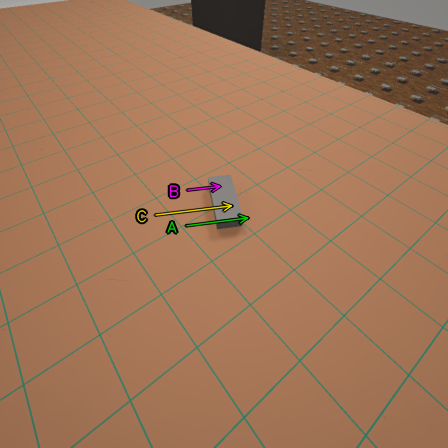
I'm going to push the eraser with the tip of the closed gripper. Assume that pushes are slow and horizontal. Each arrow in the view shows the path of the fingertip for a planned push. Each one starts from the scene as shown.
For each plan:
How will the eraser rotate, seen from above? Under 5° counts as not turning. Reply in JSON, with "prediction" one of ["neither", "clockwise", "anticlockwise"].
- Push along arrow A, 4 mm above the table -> {"prediction": "anticlockwise"}
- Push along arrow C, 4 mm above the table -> {"prediction": "anticlockwise"}
